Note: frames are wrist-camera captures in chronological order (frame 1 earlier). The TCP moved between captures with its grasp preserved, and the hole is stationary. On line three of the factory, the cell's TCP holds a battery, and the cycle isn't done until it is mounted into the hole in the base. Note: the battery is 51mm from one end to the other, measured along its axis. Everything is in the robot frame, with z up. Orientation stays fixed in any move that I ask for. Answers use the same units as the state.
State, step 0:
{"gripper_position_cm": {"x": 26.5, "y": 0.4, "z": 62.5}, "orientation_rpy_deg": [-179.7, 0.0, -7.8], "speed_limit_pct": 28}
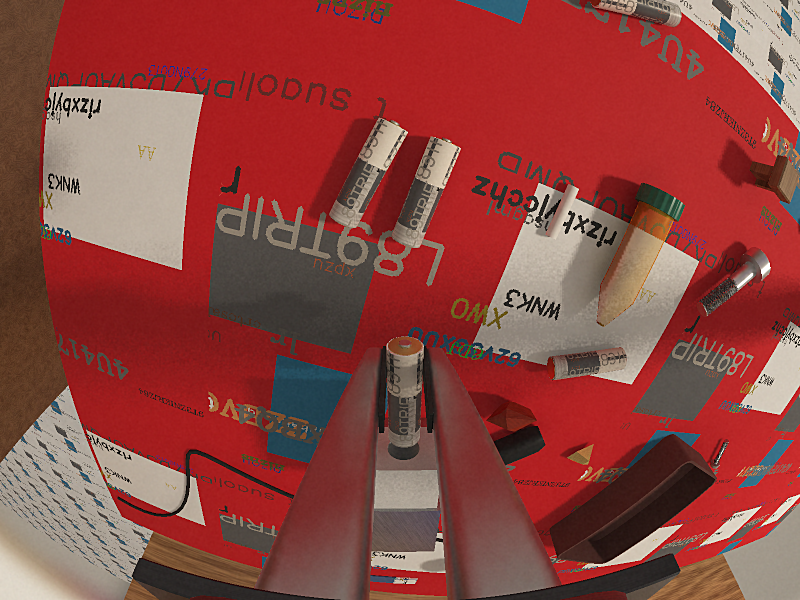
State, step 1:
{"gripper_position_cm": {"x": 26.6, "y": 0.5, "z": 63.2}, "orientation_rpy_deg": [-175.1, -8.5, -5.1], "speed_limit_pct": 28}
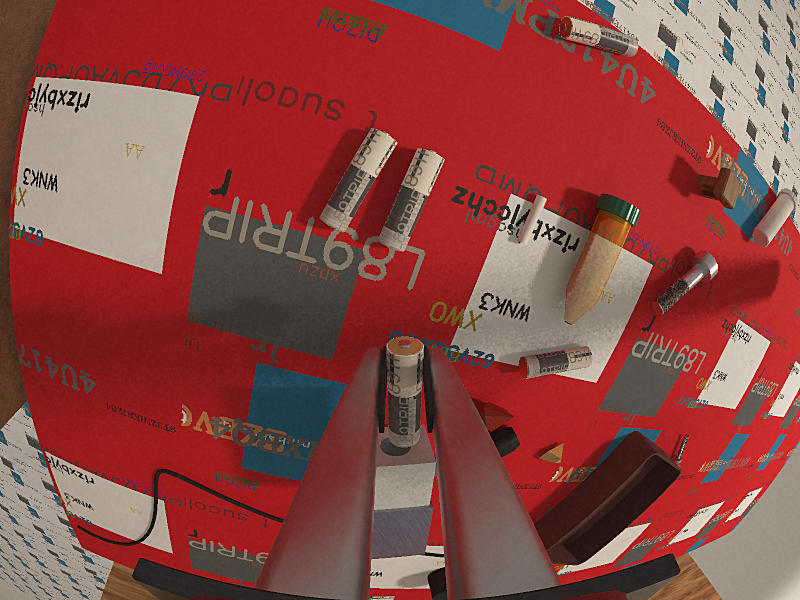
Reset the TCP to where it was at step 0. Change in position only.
{"x": -0.1, "y": -0.1, "z": -0.7}
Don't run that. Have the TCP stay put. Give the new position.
{"x": 26.6, "y": 0.5, "z": 63.2}
